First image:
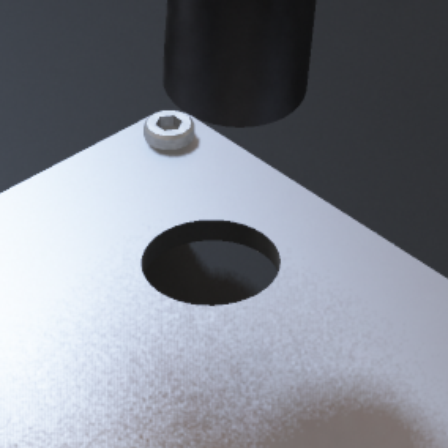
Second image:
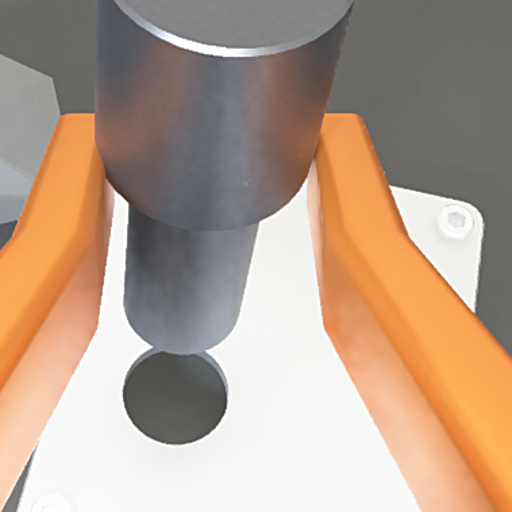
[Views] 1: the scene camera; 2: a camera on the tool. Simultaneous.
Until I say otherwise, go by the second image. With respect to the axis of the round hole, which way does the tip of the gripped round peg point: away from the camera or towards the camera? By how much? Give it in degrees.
towards, 6°
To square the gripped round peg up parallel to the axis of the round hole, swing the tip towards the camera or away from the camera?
away
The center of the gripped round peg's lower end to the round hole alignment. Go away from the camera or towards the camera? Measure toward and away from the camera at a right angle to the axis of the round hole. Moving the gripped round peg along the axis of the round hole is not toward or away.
towards
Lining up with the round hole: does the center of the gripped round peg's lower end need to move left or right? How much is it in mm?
right, 0.7 mm
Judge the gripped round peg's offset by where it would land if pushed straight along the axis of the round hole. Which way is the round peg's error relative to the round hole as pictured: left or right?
Left
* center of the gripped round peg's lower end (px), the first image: x=234, y=80
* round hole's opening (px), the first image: x=210, y=261
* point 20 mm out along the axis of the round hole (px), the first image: x=208, y=129
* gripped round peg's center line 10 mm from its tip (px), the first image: x=240, y=12
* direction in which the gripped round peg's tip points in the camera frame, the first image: [-0.07, 0.71, 0.70]
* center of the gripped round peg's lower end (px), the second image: x=182, y=301
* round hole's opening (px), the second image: x=175, y=392
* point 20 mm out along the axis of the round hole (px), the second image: x=181, y=346
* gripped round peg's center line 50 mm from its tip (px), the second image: x=213, y=75
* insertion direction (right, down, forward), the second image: [-0.07, 0.51, 0.85]
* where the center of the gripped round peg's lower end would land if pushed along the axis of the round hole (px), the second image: x=174, y=371
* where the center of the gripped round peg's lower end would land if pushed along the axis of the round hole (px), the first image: x=236, y=270
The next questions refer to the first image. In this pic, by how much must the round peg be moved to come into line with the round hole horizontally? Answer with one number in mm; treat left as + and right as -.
+3.2 mm
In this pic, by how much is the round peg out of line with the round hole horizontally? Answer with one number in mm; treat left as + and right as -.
-3.2 mm
